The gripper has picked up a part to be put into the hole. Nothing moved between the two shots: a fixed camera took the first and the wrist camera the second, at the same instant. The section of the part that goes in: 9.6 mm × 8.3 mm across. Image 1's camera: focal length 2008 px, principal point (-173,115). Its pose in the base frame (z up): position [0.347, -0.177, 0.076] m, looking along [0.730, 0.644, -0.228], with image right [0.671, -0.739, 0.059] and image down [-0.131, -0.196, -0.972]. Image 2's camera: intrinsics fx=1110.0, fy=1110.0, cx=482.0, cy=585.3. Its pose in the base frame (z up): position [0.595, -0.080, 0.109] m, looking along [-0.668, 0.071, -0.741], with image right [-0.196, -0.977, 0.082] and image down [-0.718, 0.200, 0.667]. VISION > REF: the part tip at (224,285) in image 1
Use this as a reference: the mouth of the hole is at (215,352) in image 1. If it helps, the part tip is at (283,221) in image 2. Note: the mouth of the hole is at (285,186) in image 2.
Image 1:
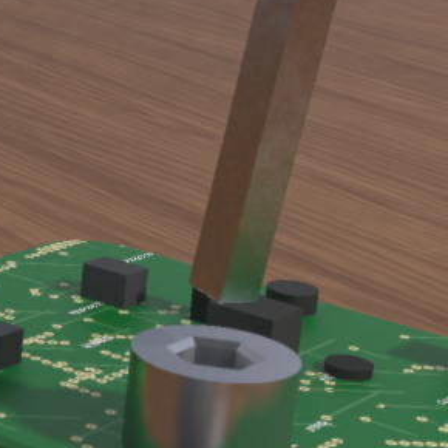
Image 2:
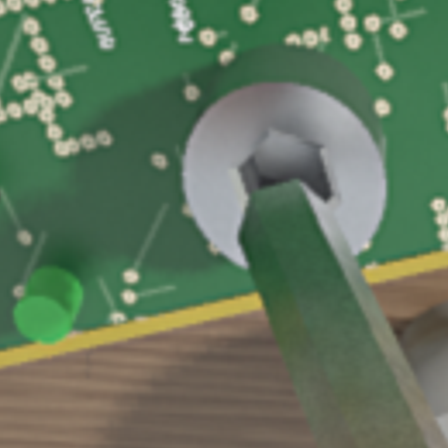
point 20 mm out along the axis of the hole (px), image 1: (233,193)
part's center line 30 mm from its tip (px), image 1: (279,67)
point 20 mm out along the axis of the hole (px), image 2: (274,276)
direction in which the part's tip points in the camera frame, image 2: [-0.34, -0.72, 0.61]
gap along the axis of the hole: 9 mm
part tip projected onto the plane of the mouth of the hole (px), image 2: (287,185)
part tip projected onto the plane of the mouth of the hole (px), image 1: (217,353)

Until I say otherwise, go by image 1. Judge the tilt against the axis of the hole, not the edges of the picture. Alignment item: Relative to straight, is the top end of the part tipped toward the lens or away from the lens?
The top end is tipped 16° toward the lens.

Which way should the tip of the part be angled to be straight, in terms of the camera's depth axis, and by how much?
Toward the camera, 16°

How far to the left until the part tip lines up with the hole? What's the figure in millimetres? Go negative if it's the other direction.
0

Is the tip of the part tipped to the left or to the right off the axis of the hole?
left

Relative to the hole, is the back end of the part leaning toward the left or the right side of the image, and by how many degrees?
Toward the right side, 7 degrees
